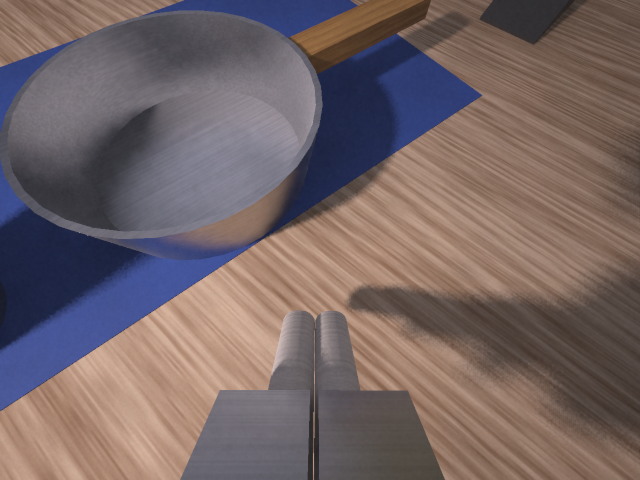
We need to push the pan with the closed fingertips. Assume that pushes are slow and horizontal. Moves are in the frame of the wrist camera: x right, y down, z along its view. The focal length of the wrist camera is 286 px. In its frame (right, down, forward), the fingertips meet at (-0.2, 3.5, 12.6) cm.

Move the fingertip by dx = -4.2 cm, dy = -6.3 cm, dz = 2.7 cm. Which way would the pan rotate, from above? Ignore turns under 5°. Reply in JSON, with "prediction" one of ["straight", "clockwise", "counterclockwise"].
{"prediction": "straight"}

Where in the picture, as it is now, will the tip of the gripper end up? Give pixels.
(238, 188)

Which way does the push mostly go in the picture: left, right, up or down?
up

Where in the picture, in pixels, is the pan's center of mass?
(204, 139)

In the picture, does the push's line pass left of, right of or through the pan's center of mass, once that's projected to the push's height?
Through it

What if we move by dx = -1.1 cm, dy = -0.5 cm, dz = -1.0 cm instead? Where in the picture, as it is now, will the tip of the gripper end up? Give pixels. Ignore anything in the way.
(288, 315)

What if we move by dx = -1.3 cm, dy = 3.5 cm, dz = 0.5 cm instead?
(286, 393)
